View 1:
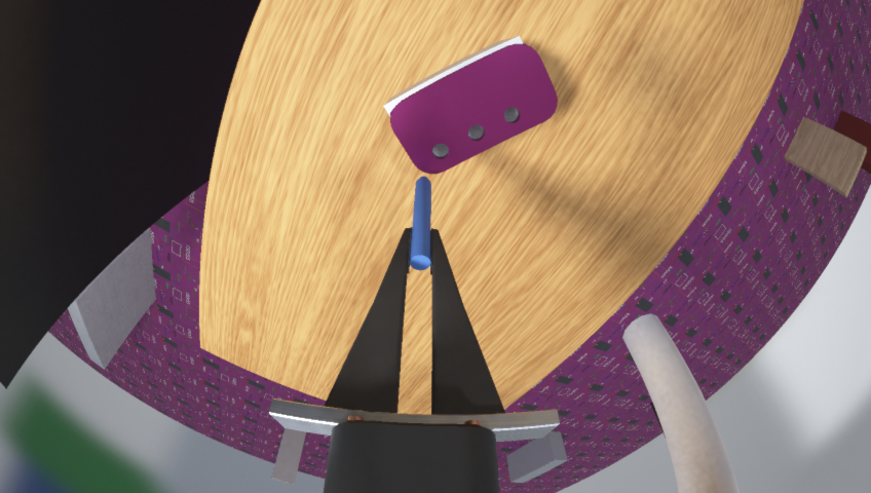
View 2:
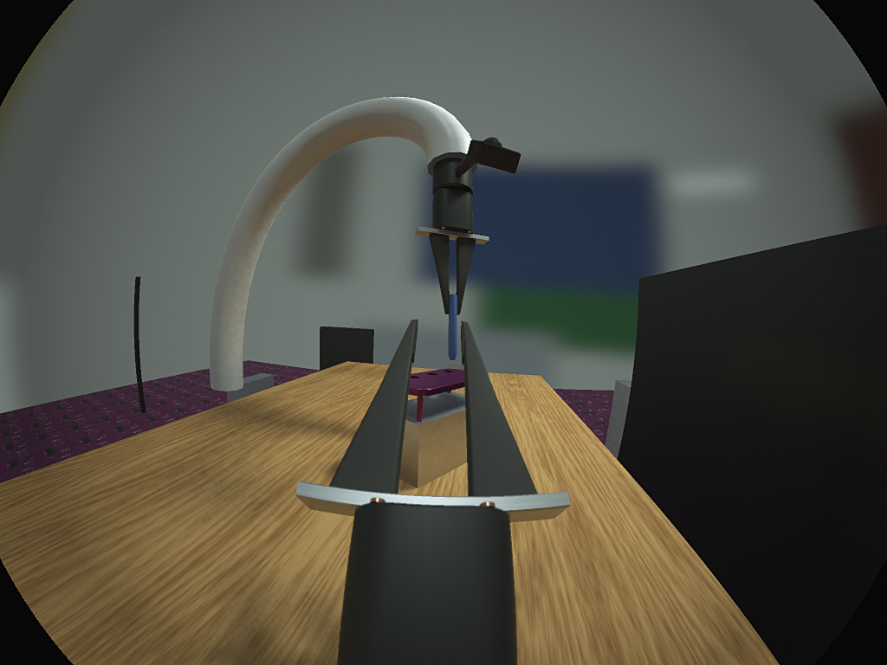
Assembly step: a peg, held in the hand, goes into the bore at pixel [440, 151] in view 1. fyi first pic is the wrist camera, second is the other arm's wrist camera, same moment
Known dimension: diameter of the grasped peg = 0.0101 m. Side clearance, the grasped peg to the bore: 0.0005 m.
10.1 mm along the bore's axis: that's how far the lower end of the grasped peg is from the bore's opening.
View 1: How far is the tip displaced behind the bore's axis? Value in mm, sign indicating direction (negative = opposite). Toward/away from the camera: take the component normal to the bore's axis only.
15.9
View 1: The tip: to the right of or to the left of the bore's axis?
Left
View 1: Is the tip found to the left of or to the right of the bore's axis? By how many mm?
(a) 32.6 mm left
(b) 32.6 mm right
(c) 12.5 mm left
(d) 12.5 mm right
c
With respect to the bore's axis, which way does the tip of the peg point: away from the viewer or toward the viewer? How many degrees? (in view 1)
Toward, 9.0 degrees
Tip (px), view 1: (423, 179)
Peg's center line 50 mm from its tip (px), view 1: (421, 225)
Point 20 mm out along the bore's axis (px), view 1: (442, 160)
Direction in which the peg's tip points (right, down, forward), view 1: [0.02, -0.65, 0.76]
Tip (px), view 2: (452, 360)
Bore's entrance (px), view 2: (448, 371)
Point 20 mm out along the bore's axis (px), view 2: (449, 353)
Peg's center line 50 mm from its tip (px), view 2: (452, 318)
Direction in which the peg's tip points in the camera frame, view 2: [-0.01, 1.00, -0.09]
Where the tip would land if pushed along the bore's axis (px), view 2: (452, 368)
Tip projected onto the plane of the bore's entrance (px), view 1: (423, 174)
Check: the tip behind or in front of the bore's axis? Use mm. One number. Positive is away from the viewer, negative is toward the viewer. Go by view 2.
19.8
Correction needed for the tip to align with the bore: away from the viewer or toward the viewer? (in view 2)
Toward
